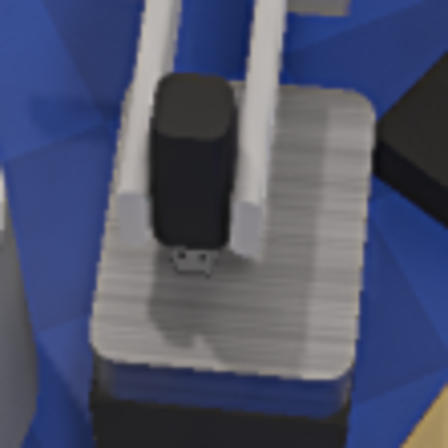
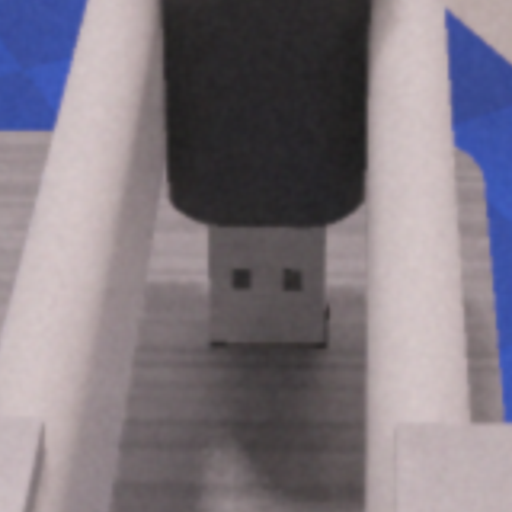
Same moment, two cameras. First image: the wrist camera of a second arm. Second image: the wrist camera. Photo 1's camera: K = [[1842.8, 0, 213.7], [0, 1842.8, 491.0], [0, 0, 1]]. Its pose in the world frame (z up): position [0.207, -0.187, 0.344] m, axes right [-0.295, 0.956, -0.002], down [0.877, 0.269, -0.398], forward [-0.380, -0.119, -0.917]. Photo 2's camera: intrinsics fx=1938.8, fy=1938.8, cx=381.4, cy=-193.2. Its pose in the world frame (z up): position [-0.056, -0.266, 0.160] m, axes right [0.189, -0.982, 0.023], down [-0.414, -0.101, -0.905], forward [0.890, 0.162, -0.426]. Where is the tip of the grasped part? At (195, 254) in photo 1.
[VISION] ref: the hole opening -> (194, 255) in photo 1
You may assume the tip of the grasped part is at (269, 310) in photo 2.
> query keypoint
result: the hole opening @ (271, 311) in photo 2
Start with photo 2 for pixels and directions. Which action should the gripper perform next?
It's lined up and straight, so guide it straight in.
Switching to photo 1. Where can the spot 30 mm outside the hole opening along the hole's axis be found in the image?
(192, 157)
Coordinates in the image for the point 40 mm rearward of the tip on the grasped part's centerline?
(192, 119)
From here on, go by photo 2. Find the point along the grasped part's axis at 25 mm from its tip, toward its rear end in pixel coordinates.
(268, 10)
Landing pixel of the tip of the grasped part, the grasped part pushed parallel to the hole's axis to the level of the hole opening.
(269, 312)
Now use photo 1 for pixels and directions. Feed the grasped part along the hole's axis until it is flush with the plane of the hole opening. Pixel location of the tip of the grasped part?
(195, 255)
